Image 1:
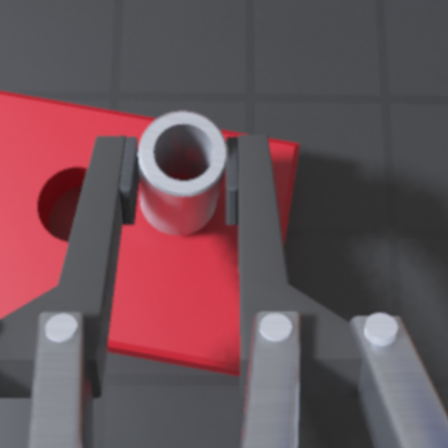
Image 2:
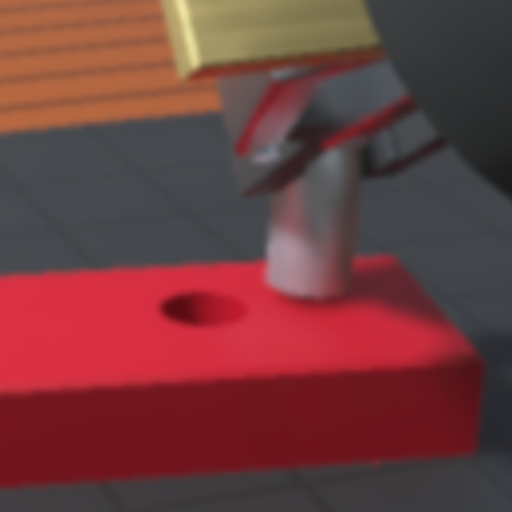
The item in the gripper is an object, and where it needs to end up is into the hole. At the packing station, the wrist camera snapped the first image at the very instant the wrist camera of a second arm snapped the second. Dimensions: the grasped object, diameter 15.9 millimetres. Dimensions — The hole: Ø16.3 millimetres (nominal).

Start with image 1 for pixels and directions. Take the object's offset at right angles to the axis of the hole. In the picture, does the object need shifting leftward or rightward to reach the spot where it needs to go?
It needs shifting leftward.
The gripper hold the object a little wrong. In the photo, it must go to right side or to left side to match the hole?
Left side
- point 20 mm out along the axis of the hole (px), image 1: (62, 179)
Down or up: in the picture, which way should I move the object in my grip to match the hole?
down
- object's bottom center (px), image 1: (178, 197)
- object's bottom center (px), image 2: (308, 281)
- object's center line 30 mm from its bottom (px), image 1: (183, 153)
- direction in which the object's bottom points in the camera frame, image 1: [-0.08, 0.35, 0.93]
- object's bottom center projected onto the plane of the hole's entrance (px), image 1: (178, 200)
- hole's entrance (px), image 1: (75, 204)
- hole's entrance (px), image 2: (203, 309)
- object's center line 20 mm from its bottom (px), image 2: (317, 177)
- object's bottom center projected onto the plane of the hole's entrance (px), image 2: (307, 293)
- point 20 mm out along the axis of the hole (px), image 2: (206, 204)
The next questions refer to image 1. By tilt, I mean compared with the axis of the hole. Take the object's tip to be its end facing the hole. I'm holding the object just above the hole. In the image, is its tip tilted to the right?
No
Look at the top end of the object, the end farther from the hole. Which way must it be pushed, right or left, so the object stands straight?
Left
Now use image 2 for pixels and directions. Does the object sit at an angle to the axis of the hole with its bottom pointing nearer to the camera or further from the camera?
nearer
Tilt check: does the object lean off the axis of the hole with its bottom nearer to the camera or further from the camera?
nearer
